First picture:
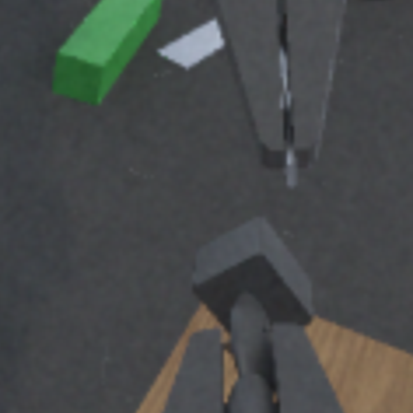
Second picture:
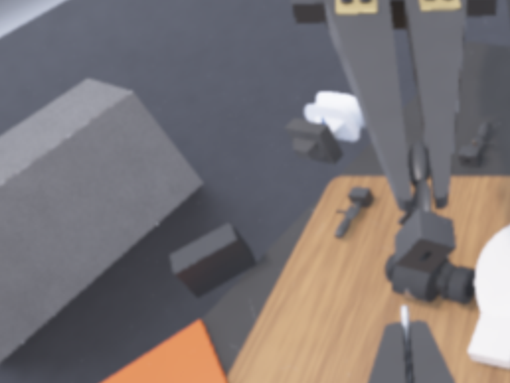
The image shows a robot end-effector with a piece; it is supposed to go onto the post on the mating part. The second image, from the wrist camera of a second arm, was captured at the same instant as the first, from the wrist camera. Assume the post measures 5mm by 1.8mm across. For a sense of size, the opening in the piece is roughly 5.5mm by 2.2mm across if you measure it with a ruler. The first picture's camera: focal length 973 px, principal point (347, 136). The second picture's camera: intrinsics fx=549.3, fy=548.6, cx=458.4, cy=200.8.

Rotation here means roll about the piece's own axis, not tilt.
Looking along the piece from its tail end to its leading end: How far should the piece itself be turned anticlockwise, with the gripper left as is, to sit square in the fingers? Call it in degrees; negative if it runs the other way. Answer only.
-30
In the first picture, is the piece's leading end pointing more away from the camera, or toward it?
away
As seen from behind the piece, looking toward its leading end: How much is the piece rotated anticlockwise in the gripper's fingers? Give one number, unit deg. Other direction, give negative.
30
